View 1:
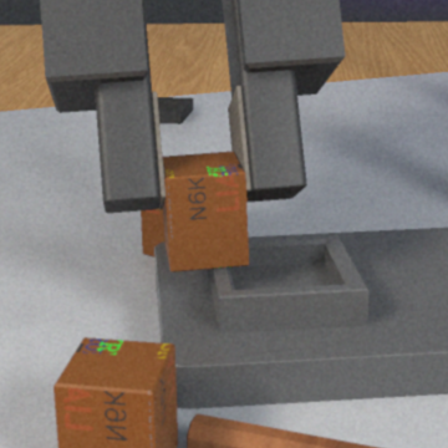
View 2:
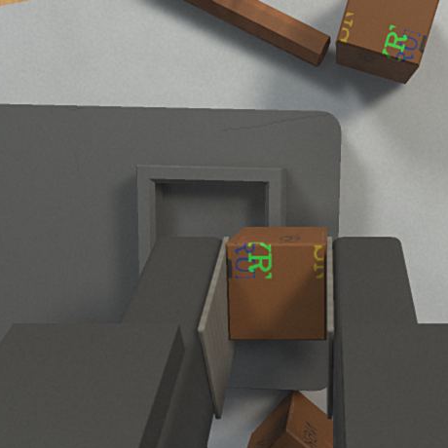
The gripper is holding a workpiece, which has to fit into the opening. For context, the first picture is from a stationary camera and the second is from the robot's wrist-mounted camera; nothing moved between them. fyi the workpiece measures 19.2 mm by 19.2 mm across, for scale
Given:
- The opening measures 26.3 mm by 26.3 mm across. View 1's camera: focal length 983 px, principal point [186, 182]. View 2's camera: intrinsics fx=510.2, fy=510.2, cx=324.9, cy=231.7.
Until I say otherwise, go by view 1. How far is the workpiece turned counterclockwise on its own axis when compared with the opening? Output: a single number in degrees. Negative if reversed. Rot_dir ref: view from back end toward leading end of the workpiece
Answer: 1
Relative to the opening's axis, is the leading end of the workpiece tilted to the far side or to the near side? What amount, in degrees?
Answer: Near side, 1°
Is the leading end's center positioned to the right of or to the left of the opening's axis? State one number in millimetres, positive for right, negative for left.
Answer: -19
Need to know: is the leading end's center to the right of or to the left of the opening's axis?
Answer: Left
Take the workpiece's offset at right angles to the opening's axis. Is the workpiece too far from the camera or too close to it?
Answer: Too far from the camera, by 4 mm.
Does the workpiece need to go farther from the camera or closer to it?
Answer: Closer to the camera, by 4 mm.
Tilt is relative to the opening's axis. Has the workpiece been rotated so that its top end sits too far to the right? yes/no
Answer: no
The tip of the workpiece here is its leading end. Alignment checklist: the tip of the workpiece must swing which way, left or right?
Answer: left
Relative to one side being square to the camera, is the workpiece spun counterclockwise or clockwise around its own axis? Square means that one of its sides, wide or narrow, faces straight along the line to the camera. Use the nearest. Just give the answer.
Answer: Counterclockwise
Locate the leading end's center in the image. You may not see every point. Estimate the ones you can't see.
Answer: [205, 255]
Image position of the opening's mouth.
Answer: [282, 262]
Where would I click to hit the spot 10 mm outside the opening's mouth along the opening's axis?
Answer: [282, 225]
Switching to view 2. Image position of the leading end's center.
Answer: [286, 266]
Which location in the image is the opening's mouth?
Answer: [209, 239]
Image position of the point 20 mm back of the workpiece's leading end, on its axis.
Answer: [278, 287]
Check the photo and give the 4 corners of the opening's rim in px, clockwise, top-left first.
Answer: [153, 183], [264, 185], [263, 295], [155, 292]
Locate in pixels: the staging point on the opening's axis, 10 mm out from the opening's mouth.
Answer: [197, 246]
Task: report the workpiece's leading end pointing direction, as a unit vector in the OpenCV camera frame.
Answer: [0.00, -0.15, 0.99]
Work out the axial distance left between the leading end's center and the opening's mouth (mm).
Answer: 1 mm
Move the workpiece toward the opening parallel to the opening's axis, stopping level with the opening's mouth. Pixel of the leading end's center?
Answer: [286, 265]
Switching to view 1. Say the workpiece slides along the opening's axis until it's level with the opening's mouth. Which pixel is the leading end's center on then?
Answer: [205, 257]
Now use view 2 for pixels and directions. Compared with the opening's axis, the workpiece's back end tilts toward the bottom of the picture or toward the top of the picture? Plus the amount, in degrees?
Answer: Down, 1°
